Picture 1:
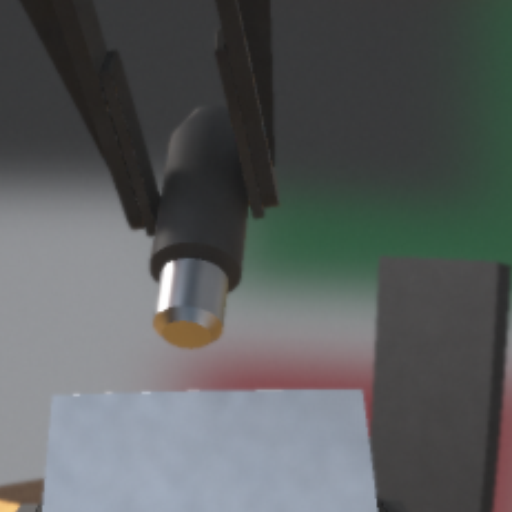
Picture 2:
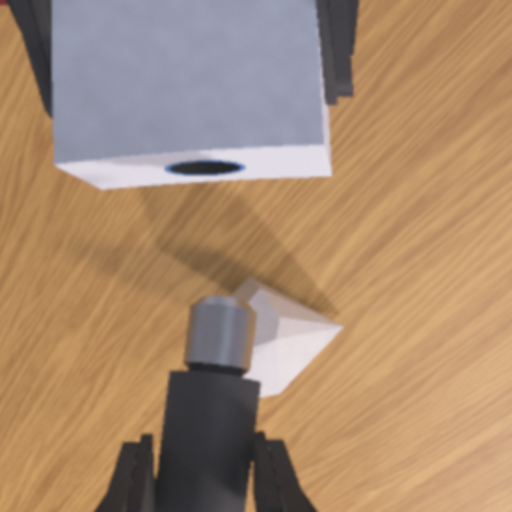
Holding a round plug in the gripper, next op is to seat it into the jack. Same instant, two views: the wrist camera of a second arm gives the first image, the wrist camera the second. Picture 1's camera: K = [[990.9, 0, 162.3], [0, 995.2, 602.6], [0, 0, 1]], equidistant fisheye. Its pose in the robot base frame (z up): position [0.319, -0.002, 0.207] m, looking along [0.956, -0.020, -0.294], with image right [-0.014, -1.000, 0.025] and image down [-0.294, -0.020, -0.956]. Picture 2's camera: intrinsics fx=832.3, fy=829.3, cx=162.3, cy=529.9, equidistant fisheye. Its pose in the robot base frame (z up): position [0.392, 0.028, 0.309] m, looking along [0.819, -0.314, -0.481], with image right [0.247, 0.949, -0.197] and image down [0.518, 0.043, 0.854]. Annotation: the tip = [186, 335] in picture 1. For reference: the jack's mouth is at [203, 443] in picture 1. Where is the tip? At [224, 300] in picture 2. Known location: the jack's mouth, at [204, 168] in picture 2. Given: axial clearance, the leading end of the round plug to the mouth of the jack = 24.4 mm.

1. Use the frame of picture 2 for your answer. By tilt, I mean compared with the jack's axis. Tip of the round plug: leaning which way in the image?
Right
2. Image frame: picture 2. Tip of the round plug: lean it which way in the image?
Left
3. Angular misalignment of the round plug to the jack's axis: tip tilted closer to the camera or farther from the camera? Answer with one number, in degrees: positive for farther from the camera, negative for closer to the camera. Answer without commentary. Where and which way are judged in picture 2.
7
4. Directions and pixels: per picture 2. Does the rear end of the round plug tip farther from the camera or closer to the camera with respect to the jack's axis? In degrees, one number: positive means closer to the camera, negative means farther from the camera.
7
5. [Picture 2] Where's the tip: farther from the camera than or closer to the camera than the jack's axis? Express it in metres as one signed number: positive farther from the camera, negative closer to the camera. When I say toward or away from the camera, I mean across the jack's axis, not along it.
0.0011
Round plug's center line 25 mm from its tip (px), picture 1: [201, 226]
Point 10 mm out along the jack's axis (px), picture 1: [202, 393]
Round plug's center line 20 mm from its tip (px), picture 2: [211, 409]
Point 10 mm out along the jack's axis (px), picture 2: [206, 221]
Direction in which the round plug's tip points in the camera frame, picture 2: [0.12, -0.99, -0.12]
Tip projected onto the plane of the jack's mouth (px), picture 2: [220, 169]
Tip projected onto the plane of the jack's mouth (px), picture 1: [187, 449]
